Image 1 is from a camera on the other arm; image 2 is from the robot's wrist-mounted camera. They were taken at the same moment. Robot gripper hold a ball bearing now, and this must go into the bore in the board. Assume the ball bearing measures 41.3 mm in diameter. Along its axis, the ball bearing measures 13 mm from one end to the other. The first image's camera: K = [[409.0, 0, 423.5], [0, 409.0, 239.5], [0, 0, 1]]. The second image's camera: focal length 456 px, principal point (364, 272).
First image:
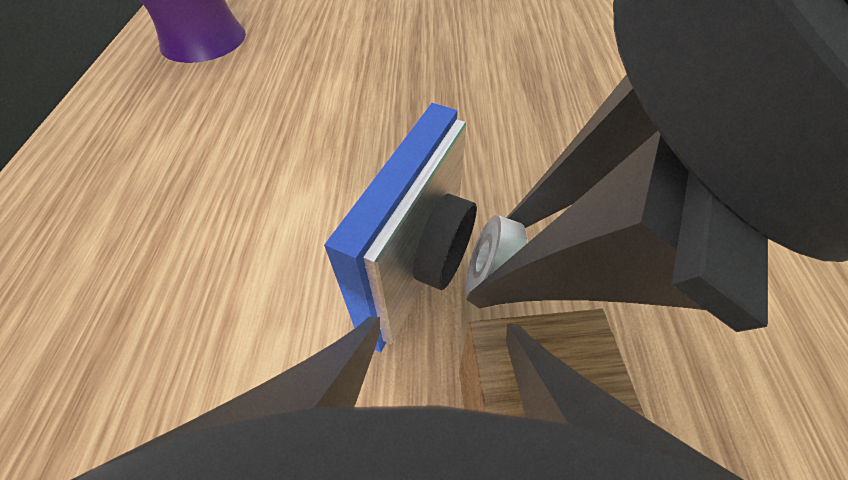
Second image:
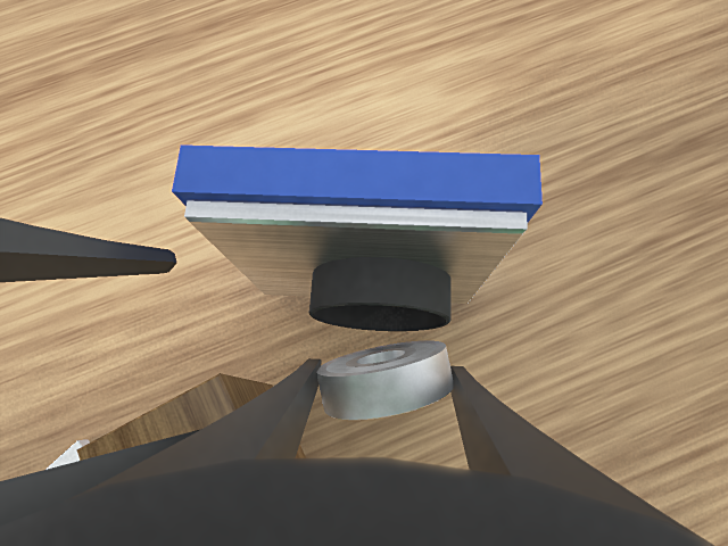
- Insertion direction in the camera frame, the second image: [0.06, -0.96, 0.28]
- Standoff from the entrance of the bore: 12 mm
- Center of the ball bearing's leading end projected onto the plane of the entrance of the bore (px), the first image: (459, 247)
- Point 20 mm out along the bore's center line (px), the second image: (376, 384)
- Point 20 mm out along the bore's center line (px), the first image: (498, 262)
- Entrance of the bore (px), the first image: (459, 247)
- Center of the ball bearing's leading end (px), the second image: (380, 356)
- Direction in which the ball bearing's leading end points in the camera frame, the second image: [-0.20, -0.98, 0.00]
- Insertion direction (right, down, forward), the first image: [-0.90, -0.35, 0.26]

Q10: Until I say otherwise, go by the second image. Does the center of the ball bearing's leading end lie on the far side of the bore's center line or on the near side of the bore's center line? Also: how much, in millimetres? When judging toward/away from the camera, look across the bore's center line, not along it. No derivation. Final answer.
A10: 1 mm to the far side

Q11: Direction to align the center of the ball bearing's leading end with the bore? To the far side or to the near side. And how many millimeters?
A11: 1 mm to the near side
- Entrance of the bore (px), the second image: (379, 319)
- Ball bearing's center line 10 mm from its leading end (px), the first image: (501, 262)
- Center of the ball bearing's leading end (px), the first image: (482, 255)

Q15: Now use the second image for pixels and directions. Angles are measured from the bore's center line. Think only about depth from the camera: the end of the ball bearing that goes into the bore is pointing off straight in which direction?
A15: Toward the camera

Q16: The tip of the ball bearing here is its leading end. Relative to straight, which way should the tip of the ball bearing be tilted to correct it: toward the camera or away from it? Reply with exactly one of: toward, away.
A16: away
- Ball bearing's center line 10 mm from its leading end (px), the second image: (387, 387)
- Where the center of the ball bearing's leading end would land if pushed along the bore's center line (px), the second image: (382, 320)
